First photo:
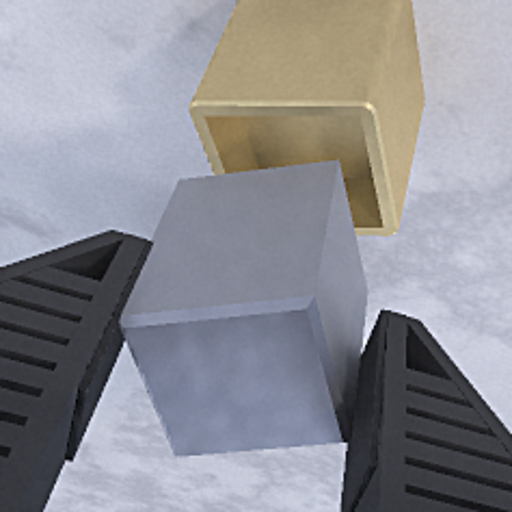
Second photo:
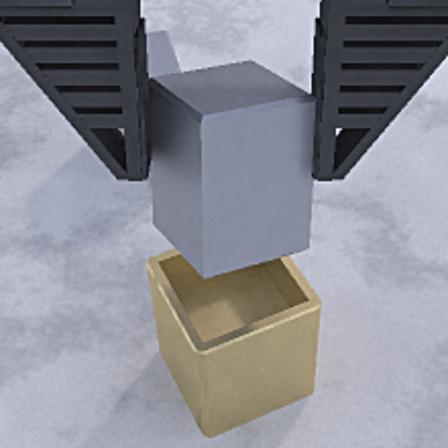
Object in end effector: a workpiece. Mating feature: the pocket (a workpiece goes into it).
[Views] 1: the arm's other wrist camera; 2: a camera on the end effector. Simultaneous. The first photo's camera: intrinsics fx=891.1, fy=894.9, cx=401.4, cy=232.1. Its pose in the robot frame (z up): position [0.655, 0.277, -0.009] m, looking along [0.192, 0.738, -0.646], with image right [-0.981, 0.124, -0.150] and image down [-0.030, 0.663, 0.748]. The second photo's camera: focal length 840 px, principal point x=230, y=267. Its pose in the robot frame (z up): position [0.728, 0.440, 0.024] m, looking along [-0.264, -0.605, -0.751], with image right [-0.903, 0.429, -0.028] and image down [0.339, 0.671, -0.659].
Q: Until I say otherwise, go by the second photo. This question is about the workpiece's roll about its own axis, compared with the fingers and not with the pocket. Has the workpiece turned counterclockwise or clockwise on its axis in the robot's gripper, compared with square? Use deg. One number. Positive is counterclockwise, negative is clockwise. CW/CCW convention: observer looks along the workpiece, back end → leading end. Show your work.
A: Across its leading end, its midline runs from x=181, y=253 to x=274, y=228
Square in the fingers, that would run from x=176, y=240 to x=282, y=240
So it's rolled about 28° counterclockwise
Answer: 28
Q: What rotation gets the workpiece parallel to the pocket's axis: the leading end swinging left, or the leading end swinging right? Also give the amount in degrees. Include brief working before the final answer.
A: Leading end at x=229, y=240
20 mm back along its center line: x=229, y=125
If it were straight, that would be at x=225, y=146
The difference has a component of 4.9 px right
At about 6.77 px/mm, that's 4.9 / 6.77 = 0.7 mm
Its back end leans asin(0.7 / 20) = 2° that way, so its leading end points left
Answer: Right, 2 degrees
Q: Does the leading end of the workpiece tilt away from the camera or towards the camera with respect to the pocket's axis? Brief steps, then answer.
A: Leading end at x=229, y=240
20 mm back along its center line: x=229, y=125
If it were straight, that would be at x=225, y=146
The difference has a component of 25.0 px away from the camera
At about 4.39 px/mm, that's 25.0 / 4.39 = 5.7 mm
Its back end leans asin(5.7 / 20) = 17° that way, so its leading end points towards the camera
Answer: Towards
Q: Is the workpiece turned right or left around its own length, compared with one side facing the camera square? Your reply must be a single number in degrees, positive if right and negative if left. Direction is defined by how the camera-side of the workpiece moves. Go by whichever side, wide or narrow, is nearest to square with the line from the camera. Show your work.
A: Across its leading end, its midline runs from x=181, y=253 to x=274, y=228
Square to the camera, that would run from x=176, y=240 to x=282, y=240
So it's rolled about 28° right
Answer: 28
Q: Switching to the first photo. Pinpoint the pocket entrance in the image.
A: x=297, y=174
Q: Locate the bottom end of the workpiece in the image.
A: x=278, y=233
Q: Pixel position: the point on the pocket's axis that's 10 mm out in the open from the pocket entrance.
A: x=279, y=233
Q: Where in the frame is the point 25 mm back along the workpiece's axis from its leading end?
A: x=240, y=378
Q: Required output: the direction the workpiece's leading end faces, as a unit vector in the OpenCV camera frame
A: [0.03, -0.56, 0.83]
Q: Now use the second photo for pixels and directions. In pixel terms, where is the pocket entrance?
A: x=231, y=280
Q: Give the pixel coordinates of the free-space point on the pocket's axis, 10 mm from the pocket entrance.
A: x=230, y=241
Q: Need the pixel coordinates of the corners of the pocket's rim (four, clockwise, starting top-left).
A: x=157, y=262, x=257, y=225, x=309, y=300, x=203, y=342
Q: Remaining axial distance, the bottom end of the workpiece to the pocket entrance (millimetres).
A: 10.1 mm
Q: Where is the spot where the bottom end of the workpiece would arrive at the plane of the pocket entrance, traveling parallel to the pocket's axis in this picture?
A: x=231, y=280
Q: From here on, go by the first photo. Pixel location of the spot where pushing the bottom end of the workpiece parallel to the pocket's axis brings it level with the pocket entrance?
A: x=297, y=174
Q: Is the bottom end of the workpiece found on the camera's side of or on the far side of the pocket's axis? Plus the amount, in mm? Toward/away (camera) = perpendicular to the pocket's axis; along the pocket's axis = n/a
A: 0.0 mm
